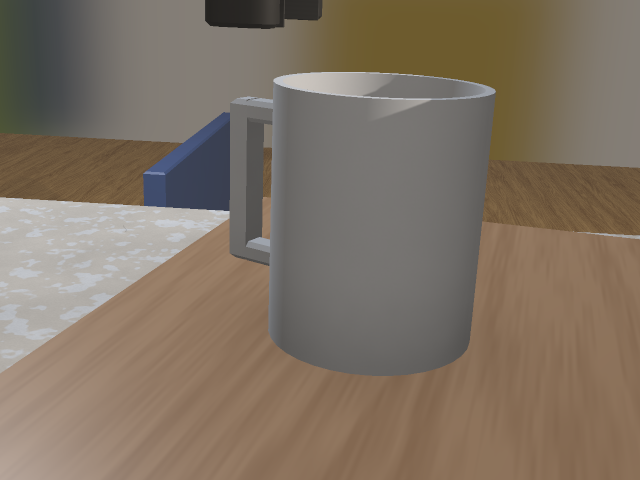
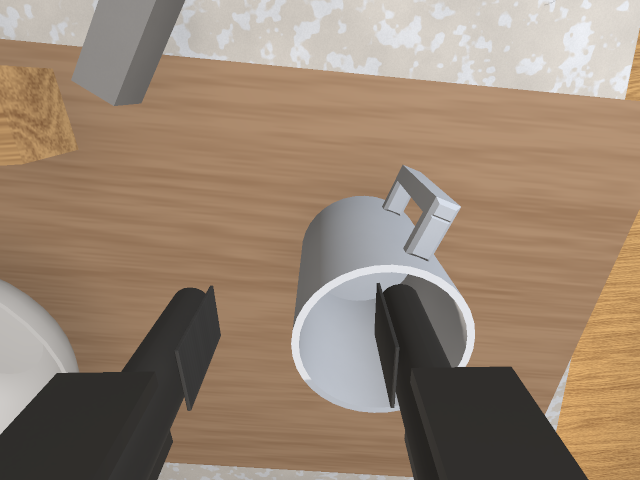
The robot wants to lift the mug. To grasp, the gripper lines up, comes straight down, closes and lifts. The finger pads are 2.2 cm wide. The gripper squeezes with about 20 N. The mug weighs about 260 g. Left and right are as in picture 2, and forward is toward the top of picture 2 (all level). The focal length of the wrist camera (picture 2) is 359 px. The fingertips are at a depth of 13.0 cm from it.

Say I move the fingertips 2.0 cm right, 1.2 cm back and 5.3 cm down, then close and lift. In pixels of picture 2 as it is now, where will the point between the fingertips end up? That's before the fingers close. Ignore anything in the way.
(342, 269)

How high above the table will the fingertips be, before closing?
7.0 cm

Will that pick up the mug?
No.

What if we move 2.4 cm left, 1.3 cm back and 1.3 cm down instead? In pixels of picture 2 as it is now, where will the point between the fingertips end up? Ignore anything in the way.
(240, 318)

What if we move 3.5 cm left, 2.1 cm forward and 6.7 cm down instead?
(234, 200)
